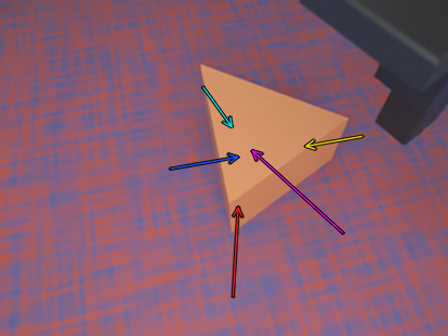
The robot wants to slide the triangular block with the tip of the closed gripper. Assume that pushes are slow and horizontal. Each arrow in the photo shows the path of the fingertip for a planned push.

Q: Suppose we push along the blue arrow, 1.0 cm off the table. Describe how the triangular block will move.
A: It slides along with almost no turn.
